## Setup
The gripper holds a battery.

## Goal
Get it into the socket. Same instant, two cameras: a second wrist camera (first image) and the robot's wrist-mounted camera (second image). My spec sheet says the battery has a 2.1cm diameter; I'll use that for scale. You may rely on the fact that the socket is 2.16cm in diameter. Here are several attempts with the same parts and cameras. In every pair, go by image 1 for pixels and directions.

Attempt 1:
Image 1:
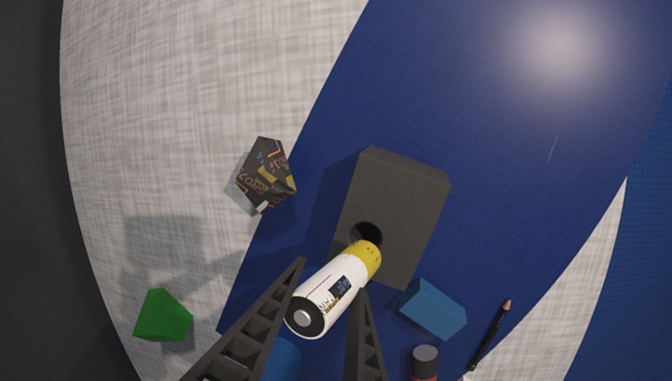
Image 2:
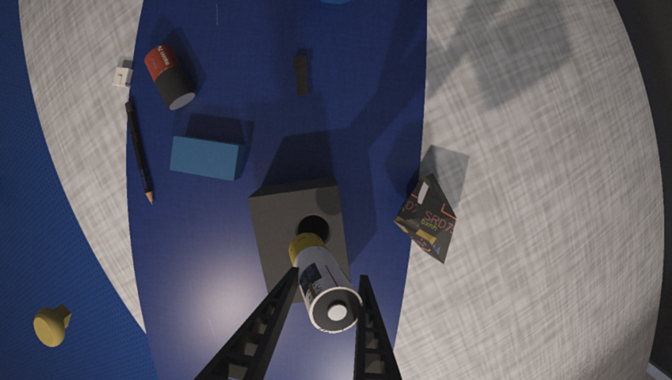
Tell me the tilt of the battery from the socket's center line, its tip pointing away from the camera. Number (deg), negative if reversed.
+2
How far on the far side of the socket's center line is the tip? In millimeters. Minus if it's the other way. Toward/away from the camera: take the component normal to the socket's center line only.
-2
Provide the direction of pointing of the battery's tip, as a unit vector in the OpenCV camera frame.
[0.41, -0.15, 0.90]

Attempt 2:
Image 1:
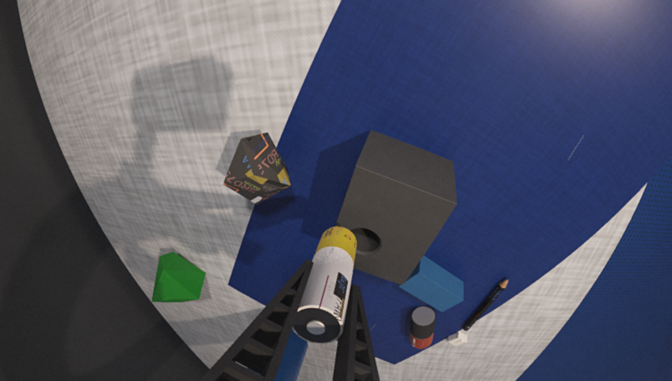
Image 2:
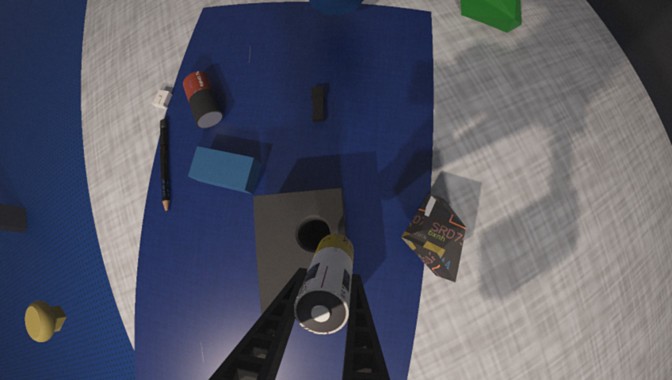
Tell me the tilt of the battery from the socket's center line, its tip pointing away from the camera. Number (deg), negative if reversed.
+18
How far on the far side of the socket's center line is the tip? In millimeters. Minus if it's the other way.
-13
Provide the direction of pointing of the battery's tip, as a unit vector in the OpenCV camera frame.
[0.13, -0.32, 0.94]

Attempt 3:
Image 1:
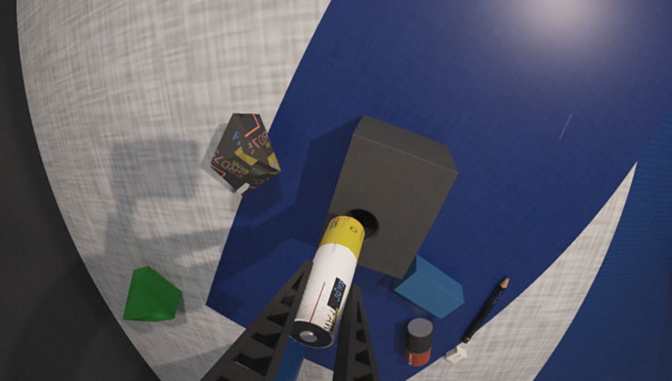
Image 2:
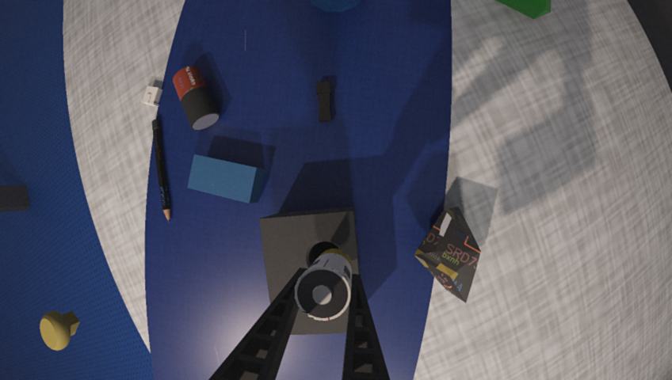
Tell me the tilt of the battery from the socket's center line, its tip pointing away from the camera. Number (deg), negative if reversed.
-5
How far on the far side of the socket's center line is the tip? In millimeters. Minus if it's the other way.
-3
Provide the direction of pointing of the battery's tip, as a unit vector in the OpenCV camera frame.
[0.24, -0.50, 0.83]

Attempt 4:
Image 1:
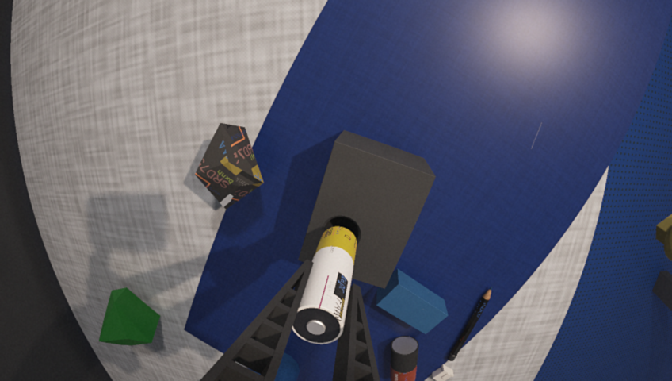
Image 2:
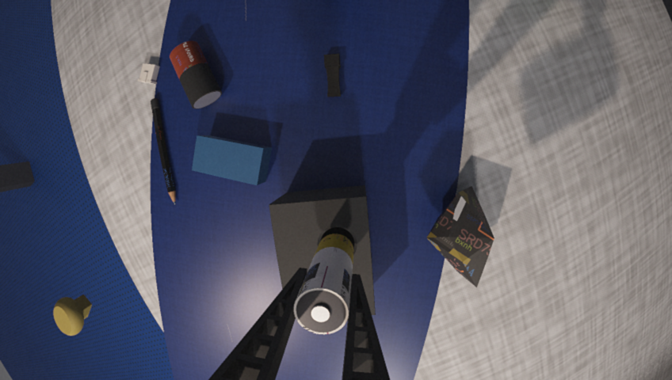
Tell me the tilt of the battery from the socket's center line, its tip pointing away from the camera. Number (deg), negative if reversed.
0
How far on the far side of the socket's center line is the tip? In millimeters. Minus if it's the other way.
0
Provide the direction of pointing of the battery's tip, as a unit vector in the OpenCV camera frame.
[0.13, -0.32, 0.94]

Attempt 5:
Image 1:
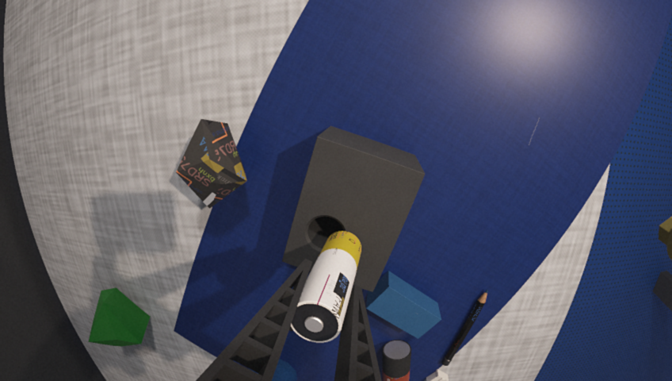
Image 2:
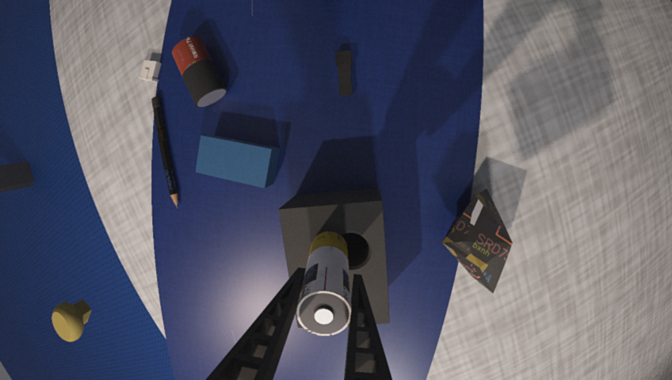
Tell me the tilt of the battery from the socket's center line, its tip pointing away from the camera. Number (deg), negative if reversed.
+3
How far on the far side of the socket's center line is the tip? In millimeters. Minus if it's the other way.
+4
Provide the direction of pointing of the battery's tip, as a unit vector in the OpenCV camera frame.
[0.18, -0.26, 0.95]

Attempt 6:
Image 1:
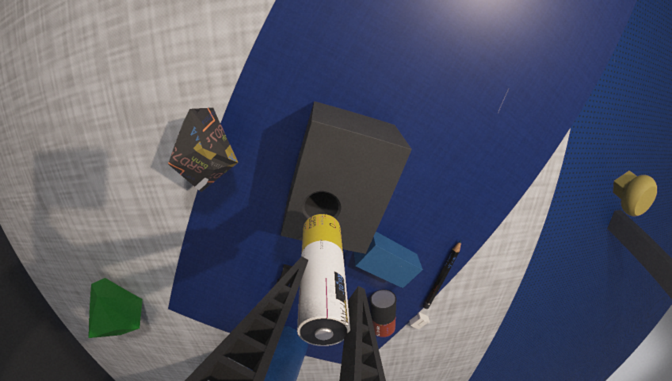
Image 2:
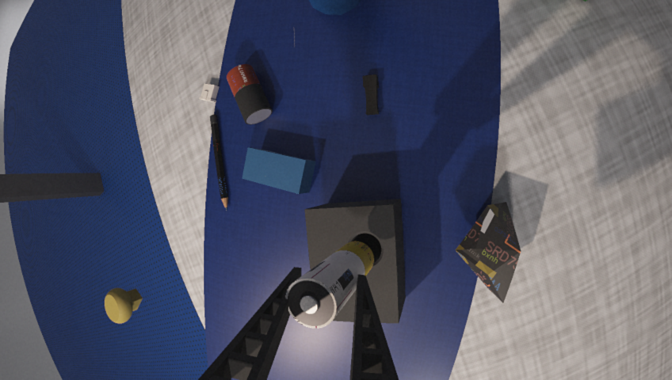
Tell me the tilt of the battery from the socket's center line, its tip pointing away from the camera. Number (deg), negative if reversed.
0
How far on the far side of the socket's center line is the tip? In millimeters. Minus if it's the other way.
0
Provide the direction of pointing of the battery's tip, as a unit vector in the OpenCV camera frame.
[-0.05, -0.49, 0.87]
